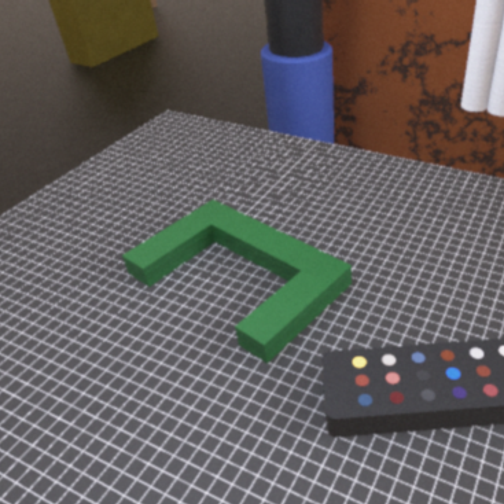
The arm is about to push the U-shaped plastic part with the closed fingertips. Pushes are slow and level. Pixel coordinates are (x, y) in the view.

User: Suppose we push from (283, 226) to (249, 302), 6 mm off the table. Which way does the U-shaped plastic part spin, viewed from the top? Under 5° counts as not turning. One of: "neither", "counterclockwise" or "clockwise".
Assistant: clockwise
